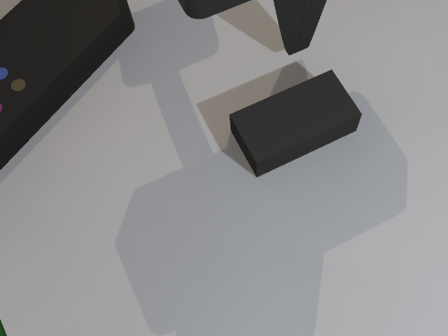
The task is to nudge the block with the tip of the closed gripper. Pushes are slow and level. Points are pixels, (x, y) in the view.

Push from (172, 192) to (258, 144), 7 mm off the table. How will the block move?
It slides along with almost no turn.
